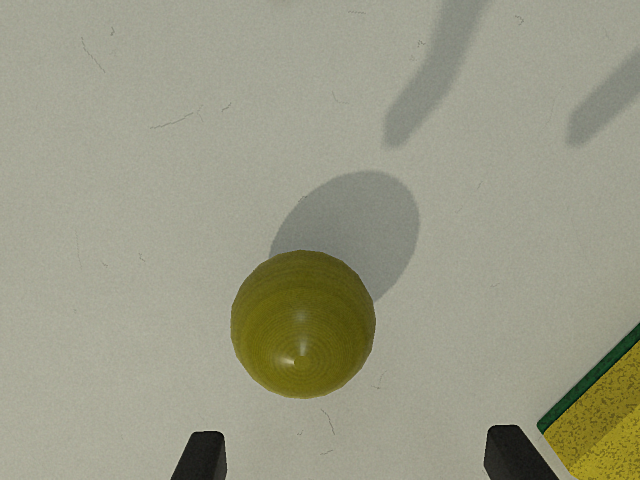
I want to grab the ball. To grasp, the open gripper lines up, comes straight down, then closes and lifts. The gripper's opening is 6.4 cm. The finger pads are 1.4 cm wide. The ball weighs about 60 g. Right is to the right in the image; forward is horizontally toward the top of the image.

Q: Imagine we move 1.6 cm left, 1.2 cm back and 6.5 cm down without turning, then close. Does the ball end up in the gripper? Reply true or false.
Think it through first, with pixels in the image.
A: Open fingertips: (218, 354) and (379, 351)
Their height above the table: 3.3 cm
Way in: clear.
The fingers overlap it by 2.4 cm from their tips.
Width at the pads: 5.4 cm
Once gripped, the pads press on it about 15° from head-on.
Weight: about 60 g
Center of mass: (303, 321), 1.1 cm horizontally from the middle of where it's gripped
The pads can hold that.
Answer: true
